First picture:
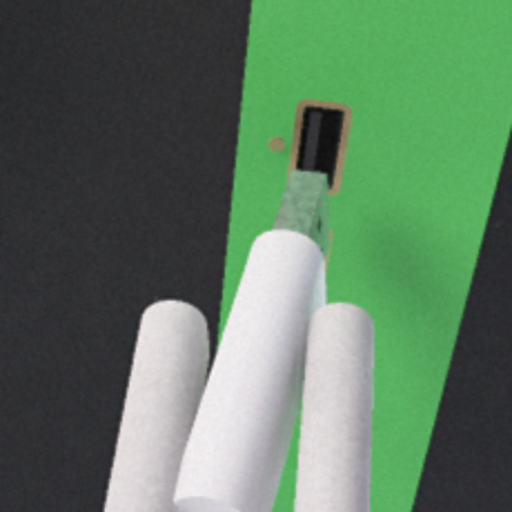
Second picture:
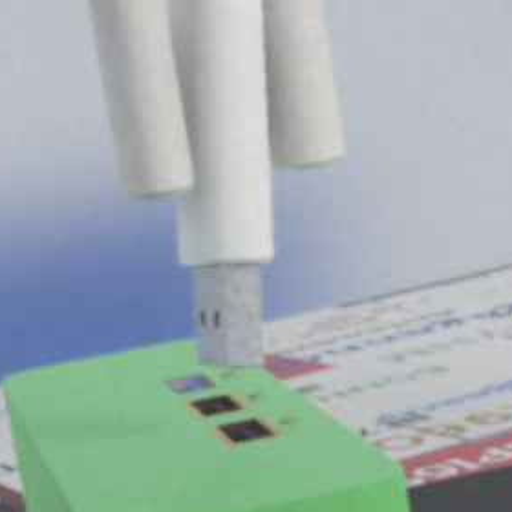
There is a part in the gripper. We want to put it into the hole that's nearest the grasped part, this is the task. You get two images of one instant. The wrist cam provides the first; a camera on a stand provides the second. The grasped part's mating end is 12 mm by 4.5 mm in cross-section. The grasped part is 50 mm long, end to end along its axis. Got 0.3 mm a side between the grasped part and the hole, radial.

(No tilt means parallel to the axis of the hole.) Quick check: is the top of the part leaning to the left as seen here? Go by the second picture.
No.

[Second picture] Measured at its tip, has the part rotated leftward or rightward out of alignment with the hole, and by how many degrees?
Leftward, 7°

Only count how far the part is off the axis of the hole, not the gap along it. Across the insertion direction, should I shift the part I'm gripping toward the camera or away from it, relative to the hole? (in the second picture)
I should shift it toward the camera.

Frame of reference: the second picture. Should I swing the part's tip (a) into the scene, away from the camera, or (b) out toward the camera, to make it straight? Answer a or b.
a
